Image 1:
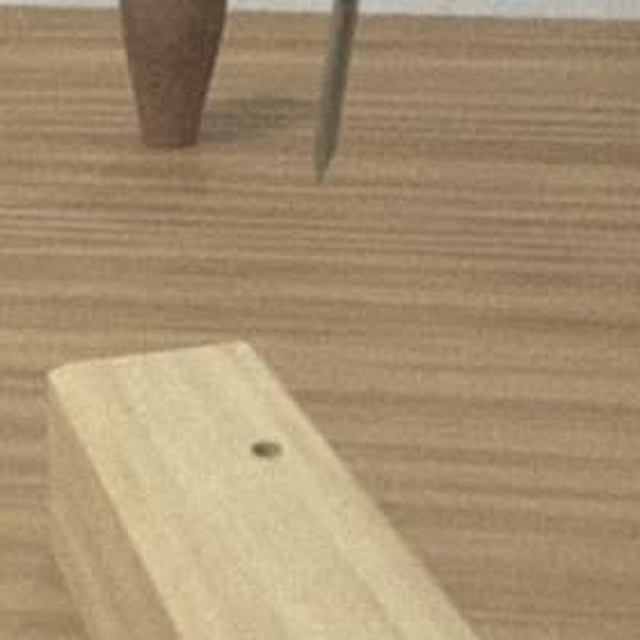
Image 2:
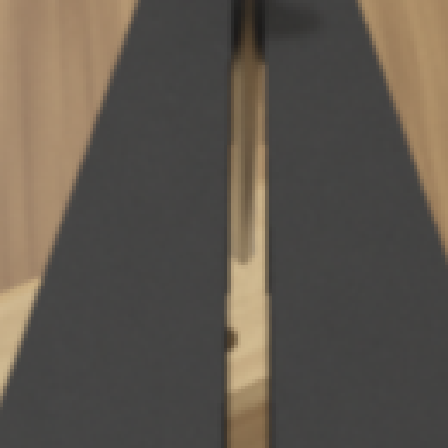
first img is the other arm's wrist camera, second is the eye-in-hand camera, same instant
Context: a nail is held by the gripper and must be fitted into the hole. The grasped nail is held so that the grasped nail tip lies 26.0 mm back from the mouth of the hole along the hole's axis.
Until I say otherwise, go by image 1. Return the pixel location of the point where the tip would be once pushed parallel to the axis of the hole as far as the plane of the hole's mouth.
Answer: (293, 441)

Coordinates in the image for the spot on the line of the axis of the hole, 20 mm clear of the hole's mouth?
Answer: (283, 256)

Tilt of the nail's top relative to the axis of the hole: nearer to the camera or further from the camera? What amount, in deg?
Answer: further, 1°

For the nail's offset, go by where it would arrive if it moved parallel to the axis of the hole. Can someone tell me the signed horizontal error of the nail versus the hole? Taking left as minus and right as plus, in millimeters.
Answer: +2.4 mm

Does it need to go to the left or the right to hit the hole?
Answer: left

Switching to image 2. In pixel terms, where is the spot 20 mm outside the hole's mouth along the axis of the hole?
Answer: (220, 267)

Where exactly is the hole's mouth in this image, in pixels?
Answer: (223, 339)

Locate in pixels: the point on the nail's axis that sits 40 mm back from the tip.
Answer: (247, 61)

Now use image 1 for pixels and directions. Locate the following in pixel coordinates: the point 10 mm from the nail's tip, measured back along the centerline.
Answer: (336, 67)

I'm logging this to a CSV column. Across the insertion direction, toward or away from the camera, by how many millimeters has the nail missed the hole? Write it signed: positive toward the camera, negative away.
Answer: -2.0

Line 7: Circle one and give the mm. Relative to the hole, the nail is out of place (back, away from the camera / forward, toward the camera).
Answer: Back, away from the camera, 2.0 mm

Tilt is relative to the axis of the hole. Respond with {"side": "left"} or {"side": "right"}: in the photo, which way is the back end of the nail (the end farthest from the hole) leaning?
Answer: {"side": "right"}

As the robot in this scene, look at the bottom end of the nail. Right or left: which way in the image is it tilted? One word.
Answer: left

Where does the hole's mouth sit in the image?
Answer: (267, 450)

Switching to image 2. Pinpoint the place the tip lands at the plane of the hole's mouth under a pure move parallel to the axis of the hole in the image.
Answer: (243, 359)

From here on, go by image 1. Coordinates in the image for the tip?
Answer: (318, 184)

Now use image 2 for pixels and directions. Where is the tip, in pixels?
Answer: (242, 264)

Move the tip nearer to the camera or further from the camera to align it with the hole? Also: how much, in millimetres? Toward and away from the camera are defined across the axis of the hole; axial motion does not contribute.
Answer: further, 2.4 mm
